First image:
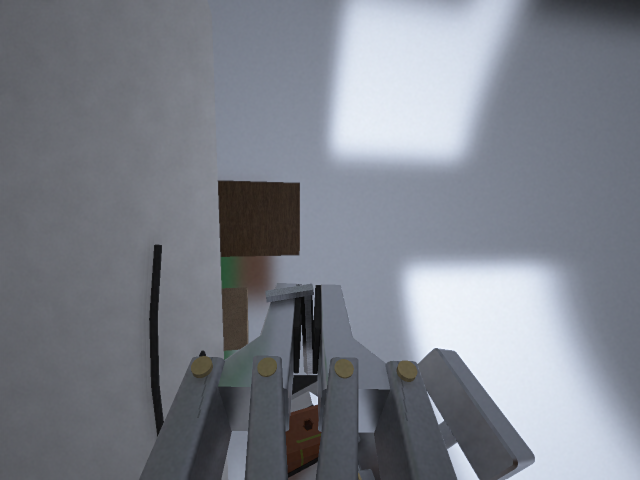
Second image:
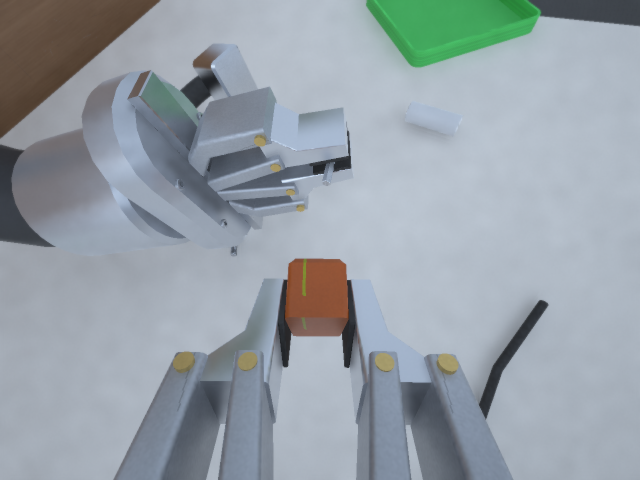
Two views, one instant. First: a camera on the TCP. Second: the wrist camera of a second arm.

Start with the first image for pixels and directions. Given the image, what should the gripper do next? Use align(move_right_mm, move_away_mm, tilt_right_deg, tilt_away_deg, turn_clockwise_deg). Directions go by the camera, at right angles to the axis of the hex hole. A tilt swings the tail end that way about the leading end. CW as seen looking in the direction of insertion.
align(0.7, -2.0, 4, -10, -2)
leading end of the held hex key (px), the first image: (309, 370)
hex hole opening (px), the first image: (308, 424)
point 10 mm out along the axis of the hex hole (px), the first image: (308, 414)
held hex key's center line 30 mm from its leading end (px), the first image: (306, 305)
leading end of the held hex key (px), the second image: (326, 183)
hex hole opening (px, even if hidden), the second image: (320, 270)
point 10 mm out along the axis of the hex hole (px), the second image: (320, 245)
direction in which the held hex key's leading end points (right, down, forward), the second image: [-0.18, 0.86, -0.47]
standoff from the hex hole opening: 40.1 mm
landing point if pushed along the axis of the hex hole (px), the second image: (326, 270)
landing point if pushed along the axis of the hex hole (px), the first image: (306, 419)
